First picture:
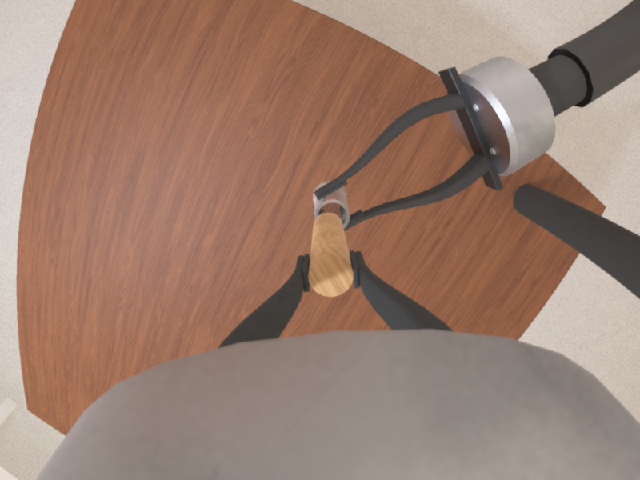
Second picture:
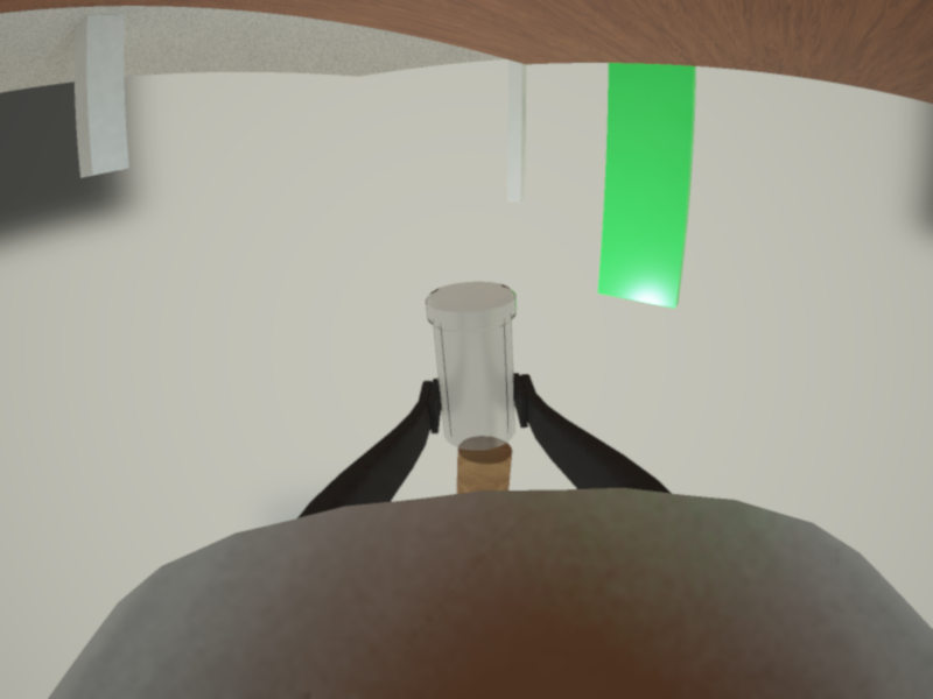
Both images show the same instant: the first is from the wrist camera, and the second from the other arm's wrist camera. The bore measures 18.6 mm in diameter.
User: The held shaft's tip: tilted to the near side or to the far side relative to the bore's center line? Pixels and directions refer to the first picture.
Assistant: Far side

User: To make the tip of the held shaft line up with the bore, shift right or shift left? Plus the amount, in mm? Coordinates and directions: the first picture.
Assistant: Right, 3.2 mm

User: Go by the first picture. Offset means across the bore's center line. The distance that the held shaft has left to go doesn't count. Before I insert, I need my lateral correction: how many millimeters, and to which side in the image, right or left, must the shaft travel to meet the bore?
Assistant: 3.2 mm, right

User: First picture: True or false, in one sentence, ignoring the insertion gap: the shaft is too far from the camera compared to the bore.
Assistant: True, it is too far from the camera.
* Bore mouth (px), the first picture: (332, 216)
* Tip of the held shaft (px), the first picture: (328, 226)
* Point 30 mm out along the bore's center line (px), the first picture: (334, 233)
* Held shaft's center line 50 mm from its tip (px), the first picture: (329, 253)
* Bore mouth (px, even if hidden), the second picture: (479, 430)
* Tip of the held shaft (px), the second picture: (485, 449)
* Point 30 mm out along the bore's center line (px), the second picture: (484, 502)
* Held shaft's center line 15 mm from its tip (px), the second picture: (482, 485)
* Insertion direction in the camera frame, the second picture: [-0.07, -0.92, -0.39]
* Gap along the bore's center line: 10.3 mm
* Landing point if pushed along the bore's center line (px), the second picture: (483, 423)
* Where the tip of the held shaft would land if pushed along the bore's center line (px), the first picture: (327, 221)

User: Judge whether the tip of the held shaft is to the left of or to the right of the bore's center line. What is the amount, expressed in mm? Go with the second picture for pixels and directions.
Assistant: Right, 1.4 mm
